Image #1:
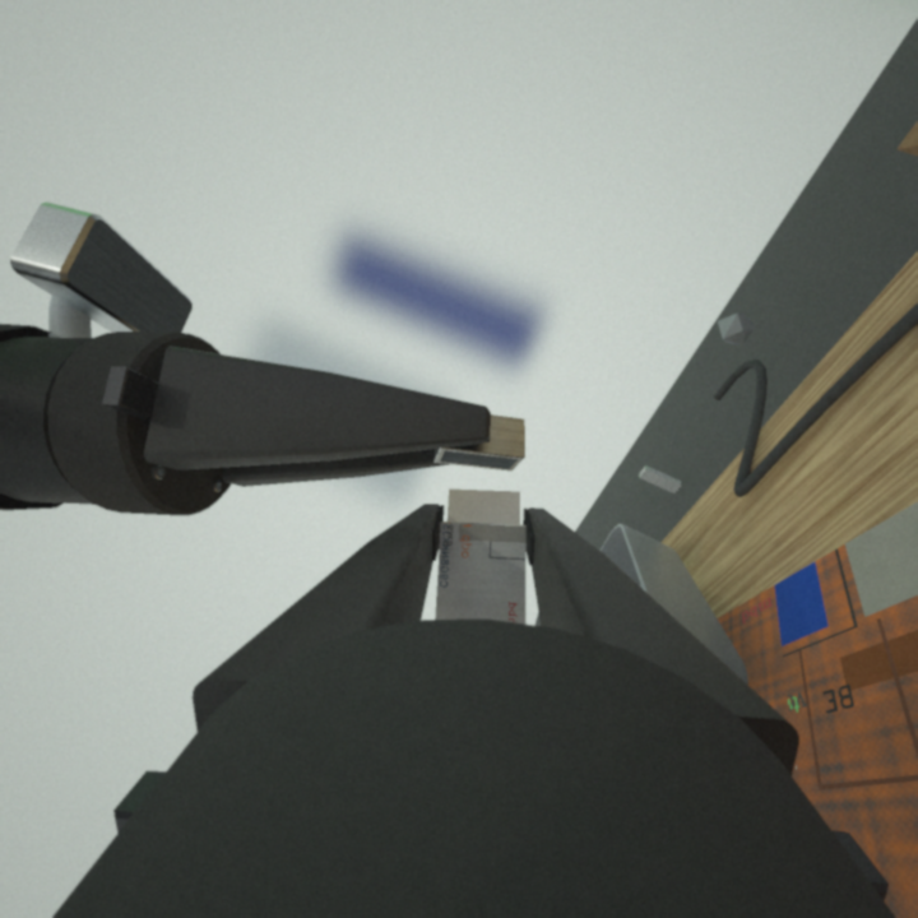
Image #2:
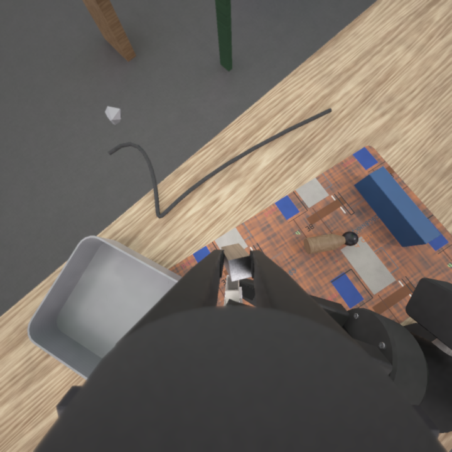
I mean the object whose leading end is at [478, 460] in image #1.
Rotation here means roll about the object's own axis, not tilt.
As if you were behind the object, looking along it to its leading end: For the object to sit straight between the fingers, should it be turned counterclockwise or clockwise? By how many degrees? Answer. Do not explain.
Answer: Clockwise, 14 degrees
